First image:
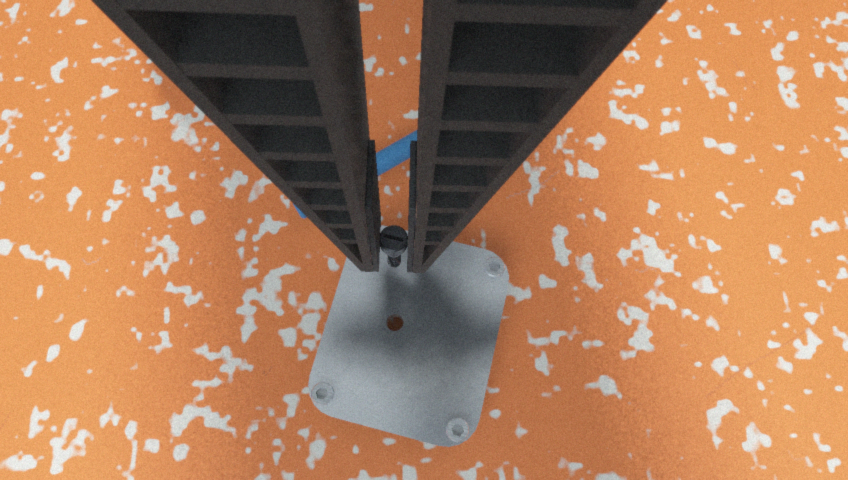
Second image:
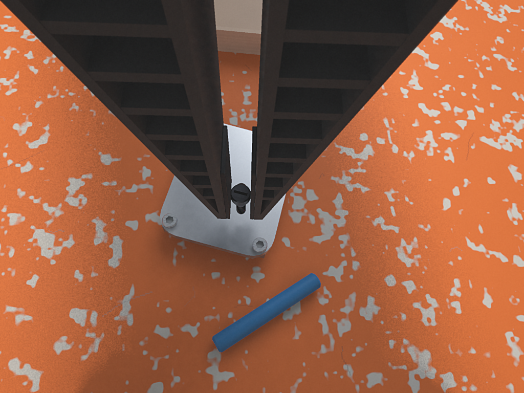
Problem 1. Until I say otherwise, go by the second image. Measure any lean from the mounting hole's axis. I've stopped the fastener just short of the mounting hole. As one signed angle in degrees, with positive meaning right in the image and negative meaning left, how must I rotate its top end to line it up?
3°
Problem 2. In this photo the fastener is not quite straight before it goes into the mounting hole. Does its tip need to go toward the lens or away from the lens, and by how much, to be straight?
Toward the lens, 2°
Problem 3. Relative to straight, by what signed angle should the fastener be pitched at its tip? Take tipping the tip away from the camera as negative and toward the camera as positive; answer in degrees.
+2°
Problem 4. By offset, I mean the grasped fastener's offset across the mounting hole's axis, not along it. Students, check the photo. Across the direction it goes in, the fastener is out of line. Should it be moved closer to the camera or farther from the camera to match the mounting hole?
Farther
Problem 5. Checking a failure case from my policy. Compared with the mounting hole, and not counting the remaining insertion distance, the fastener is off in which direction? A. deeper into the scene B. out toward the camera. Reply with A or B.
B
